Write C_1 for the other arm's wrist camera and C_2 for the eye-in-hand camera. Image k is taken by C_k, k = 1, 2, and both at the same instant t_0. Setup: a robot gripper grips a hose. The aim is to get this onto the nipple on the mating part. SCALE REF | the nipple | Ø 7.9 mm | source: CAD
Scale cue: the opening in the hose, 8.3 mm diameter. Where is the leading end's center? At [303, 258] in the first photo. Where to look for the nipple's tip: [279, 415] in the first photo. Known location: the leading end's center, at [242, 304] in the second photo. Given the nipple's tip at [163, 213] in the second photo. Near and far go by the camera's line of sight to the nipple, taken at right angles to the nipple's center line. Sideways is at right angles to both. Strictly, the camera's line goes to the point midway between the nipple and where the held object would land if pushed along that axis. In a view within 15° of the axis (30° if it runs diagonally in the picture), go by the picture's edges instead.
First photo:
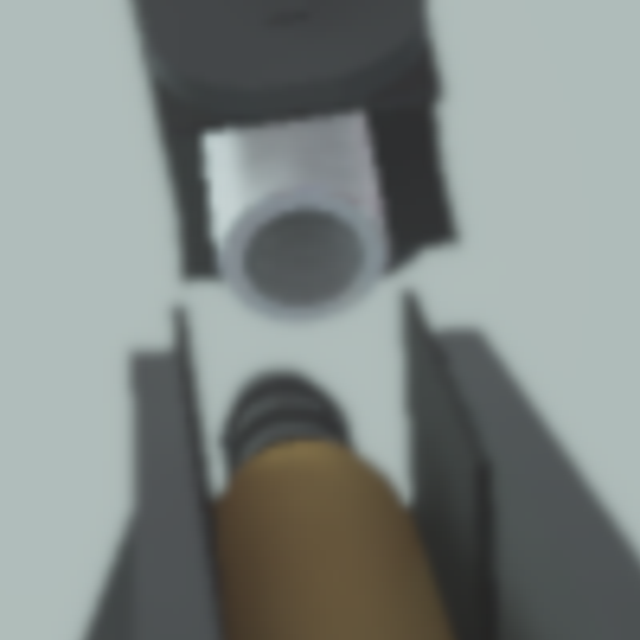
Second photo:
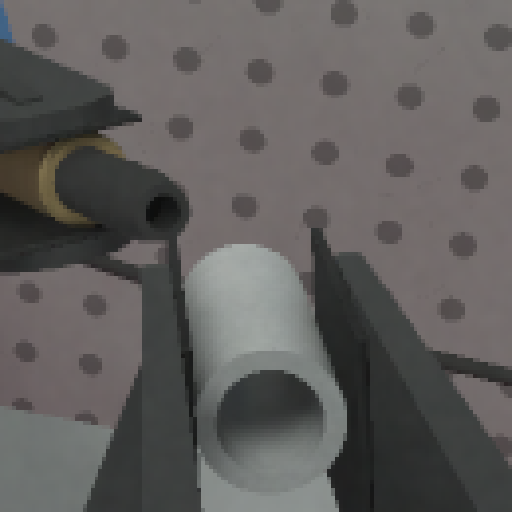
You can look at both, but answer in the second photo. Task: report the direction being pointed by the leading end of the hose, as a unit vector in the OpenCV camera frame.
[0.00, -0.24, 0.97]

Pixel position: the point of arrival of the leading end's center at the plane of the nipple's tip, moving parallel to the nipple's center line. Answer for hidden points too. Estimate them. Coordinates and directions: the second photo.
[138, 252]

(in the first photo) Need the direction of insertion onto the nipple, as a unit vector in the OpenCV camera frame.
[0.00, 0.24, -0.97]

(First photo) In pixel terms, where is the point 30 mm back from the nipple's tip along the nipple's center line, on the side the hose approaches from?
[250, 290]

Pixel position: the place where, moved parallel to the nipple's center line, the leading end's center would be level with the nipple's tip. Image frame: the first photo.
[334, 358]

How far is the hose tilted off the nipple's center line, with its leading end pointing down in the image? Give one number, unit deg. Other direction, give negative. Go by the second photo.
-13

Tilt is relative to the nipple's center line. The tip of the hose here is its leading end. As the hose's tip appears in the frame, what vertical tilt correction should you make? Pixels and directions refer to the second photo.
Tip tilted down

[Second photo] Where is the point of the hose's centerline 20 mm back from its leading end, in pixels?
[259, 377]

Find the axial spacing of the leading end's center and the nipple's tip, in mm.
24.8

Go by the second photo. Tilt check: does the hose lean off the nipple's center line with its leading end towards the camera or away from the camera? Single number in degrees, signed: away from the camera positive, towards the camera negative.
+18

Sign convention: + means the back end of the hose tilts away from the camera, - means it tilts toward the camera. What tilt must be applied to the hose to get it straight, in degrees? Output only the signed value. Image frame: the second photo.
+18

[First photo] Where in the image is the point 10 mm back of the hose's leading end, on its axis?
[291, 175]

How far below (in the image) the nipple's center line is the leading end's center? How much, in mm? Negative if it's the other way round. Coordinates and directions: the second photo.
+4.7

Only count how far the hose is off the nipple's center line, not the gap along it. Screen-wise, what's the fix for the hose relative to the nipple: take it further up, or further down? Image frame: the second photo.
Take it further up on the screen.

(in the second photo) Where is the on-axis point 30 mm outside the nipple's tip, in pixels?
[296, 270]

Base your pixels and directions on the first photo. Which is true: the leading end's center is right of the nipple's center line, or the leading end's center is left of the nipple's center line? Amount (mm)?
4.0 mm right

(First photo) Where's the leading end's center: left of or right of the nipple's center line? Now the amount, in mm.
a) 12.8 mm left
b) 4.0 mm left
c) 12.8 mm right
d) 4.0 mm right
d
